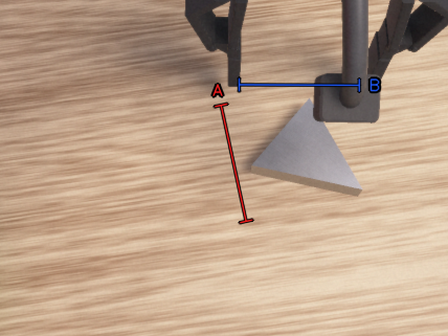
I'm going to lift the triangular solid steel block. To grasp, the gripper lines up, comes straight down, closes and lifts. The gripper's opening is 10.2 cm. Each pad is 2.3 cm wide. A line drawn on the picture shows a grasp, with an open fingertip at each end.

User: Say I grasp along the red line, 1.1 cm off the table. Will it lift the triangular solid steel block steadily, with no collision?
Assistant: No.
